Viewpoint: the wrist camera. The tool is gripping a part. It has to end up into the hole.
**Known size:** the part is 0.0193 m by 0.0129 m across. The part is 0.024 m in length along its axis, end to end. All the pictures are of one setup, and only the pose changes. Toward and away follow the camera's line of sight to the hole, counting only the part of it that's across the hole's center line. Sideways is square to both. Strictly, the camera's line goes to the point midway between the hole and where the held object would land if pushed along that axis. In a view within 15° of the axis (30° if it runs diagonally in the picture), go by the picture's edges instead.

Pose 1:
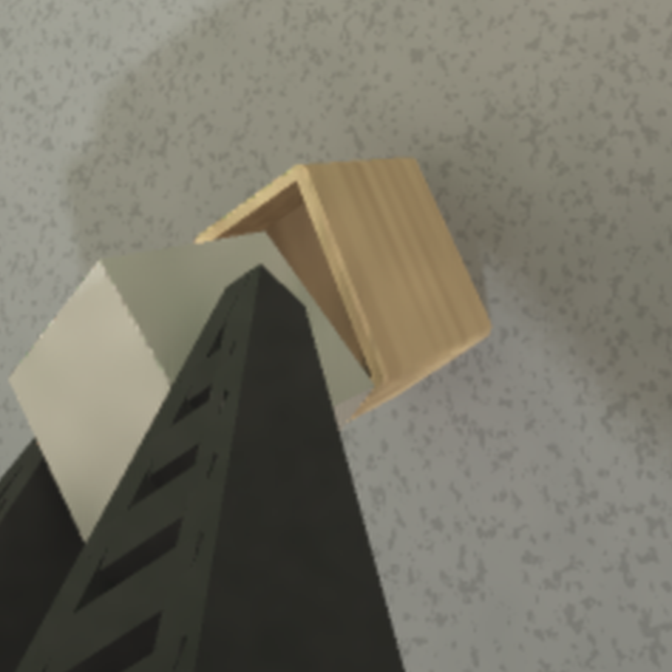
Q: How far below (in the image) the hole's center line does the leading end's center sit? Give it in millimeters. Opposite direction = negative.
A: 4.1
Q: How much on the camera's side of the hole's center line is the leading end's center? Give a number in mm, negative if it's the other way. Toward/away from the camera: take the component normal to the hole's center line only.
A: 0.8
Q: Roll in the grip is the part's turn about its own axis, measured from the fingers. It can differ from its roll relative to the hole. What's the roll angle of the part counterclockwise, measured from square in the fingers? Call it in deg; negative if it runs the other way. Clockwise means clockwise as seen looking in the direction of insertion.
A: 17
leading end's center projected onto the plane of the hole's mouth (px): (294, 348)
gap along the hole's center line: 2.7 mm

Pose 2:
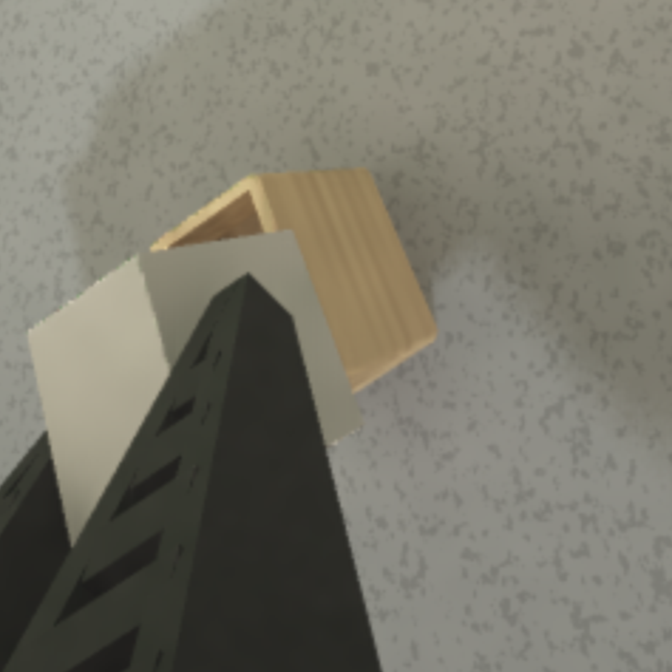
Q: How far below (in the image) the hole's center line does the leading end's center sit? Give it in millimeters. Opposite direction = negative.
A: 5.2
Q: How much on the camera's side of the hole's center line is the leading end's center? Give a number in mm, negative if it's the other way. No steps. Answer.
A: 8.7
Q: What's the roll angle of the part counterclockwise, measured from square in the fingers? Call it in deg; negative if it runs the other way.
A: 0
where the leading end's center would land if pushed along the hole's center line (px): (305, 344)
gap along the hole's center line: 4.9 mm

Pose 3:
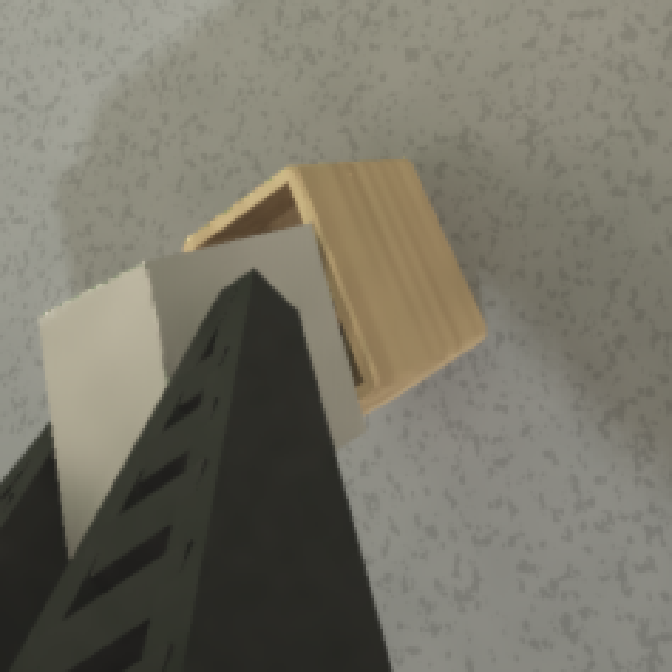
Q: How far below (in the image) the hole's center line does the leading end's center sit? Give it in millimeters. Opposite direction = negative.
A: 3.3
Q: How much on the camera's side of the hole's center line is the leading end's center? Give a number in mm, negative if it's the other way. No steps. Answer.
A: 1.9
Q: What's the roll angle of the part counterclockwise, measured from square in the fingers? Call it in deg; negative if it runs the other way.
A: -8
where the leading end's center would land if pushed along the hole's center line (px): (292, 342)
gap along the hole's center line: 0.6 mm

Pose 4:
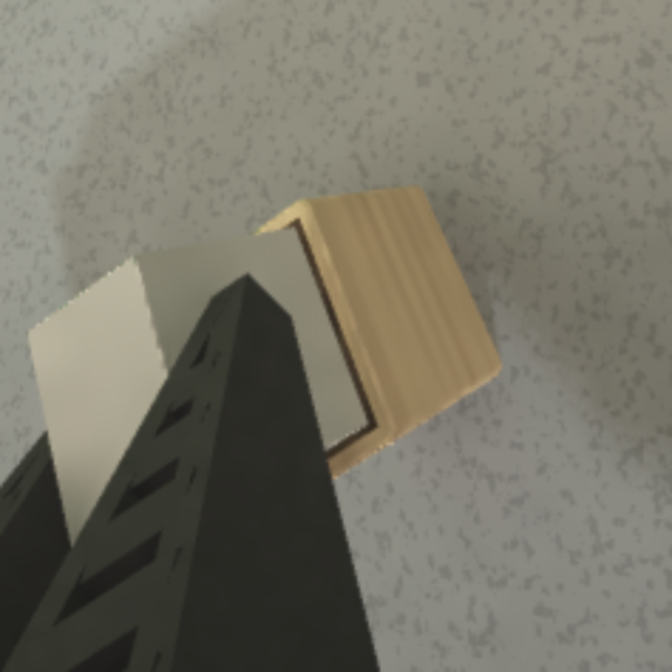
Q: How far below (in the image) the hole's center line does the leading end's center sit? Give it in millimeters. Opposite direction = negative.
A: 0.0
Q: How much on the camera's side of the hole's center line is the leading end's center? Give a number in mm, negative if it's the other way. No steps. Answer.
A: 0.0
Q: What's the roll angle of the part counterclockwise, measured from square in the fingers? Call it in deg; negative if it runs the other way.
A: 0
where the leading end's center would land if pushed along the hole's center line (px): (283, 351)
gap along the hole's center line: 0.2 mm

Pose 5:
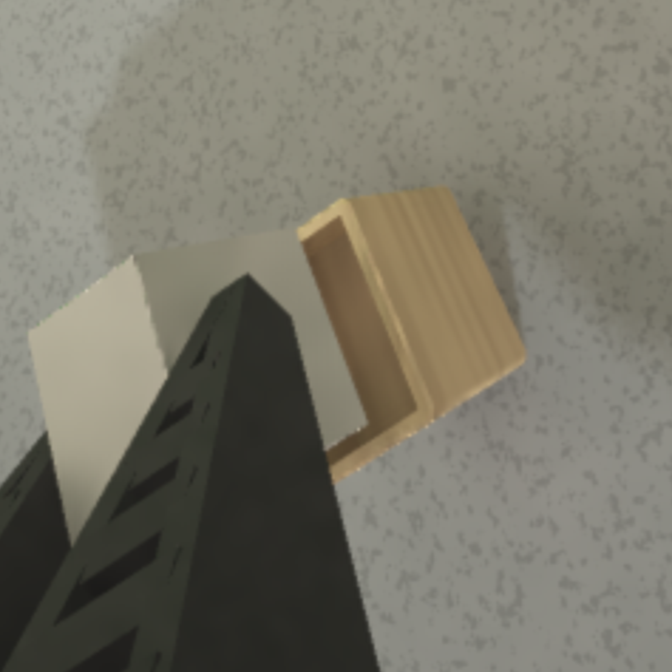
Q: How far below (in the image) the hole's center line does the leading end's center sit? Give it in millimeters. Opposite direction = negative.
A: -0.5
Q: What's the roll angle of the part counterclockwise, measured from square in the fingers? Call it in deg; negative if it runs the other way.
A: 0
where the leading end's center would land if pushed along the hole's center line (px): (327, 335)
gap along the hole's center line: 8.4 mm
